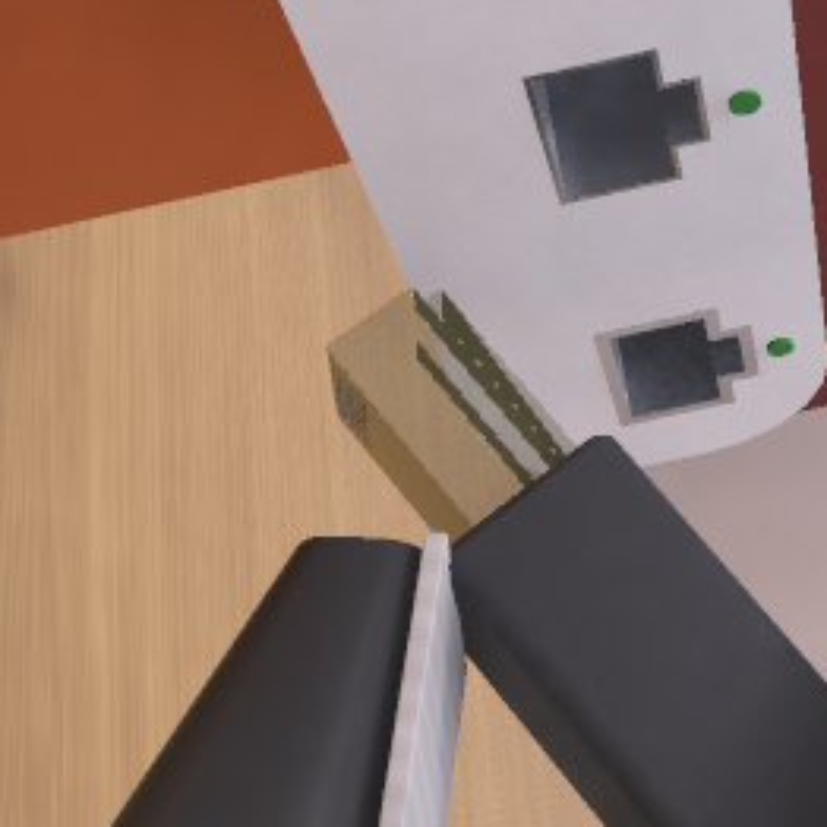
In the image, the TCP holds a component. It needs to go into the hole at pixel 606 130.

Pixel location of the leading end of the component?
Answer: (371, 351)
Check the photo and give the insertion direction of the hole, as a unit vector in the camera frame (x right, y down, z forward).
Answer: [-0.17, -0.82, 0.55]
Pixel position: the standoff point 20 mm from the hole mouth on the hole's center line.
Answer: (662, 411)
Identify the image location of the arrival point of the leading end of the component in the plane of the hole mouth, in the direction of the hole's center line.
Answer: (364, 280)
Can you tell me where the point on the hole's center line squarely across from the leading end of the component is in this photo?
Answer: (620, 202)
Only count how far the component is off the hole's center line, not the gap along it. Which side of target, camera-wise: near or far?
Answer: Far.
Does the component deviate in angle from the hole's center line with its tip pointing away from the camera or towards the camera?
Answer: towards
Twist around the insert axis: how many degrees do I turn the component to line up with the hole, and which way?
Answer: 9°, counterclockwise
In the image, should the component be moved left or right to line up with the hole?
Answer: Right
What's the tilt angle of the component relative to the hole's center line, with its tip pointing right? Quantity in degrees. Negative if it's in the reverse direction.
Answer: -31
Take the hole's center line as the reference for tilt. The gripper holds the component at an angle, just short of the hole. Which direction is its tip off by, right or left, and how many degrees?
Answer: Left, 31 degrees
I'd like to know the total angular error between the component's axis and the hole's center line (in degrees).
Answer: 33°
